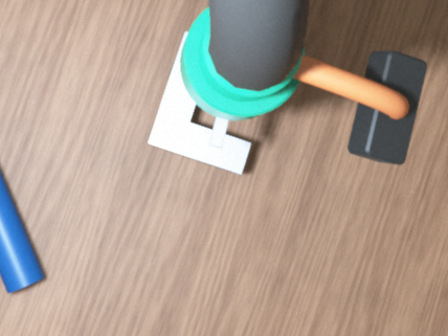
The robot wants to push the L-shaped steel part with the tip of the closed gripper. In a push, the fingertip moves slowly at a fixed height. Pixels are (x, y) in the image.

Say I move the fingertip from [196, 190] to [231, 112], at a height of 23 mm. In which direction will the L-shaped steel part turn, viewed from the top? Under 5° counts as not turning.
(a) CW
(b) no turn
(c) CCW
c
